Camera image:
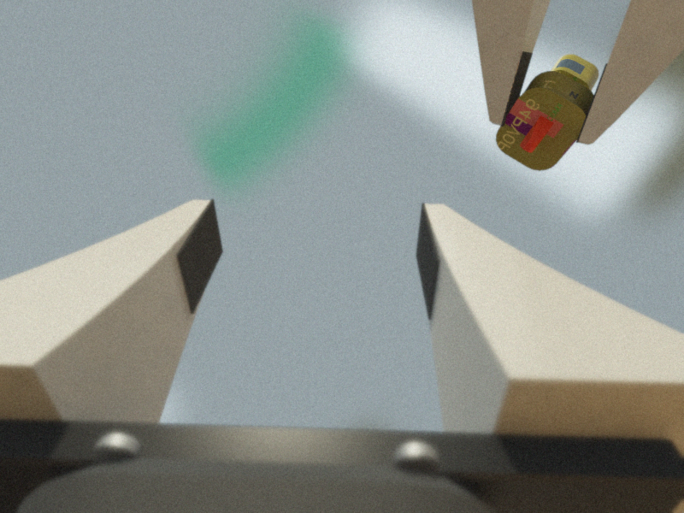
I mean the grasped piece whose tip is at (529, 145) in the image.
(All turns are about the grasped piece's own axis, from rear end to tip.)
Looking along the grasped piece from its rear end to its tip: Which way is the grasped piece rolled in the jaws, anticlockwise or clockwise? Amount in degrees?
anticlockwise, 20 degrees
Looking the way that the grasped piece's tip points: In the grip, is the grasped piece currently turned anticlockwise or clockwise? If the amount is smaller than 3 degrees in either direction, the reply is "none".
anticlockwise
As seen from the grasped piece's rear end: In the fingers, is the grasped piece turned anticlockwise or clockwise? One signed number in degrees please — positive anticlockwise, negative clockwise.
20
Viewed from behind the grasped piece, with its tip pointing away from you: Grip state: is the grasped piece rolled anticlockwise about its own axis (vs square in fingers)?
yes
